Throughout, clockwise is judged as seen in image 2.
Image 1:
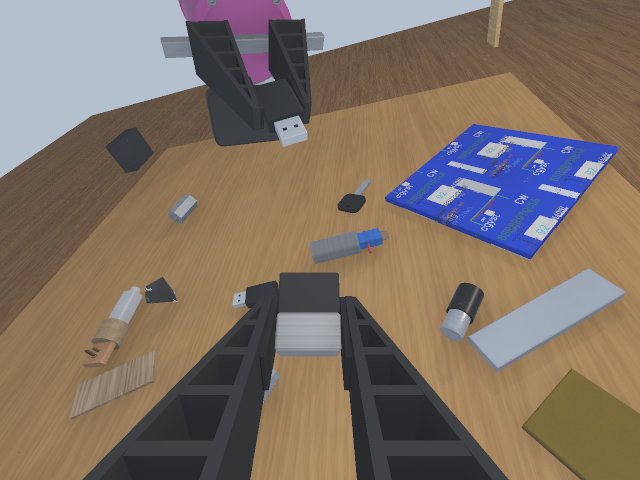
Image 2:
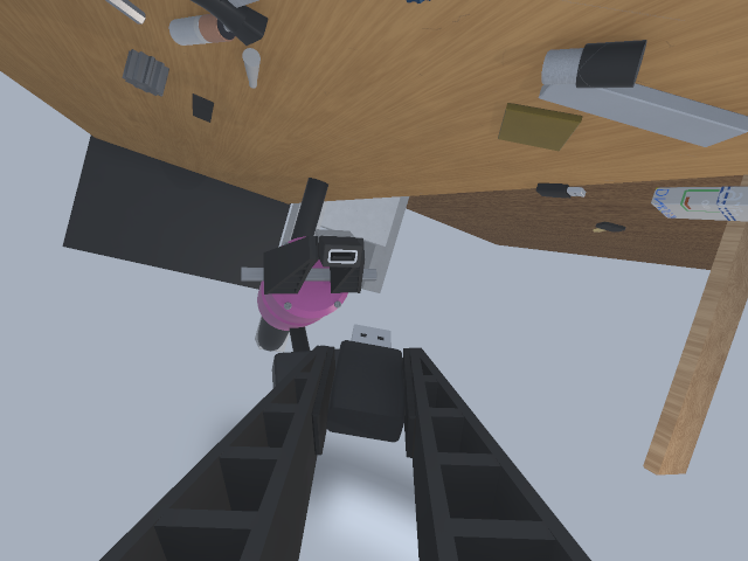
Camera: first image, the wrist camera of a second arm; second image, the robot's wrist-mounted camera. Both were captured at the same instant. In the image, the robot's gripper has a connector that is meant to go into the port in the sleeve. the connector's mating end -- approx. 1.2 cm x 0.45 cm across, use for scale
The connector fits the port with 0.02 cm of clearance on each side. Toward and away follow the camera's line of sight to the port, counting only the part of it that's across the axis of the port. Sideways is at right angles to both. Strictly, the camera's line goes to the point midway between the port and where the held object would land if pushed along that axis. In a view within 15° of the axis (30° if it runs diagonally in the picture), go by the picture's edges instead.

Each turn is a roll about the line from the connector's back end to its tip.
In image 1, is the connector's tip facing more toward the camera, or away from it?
Toward

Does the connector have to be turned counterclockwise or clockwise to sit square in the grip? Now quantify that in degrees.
11° counterclockwise
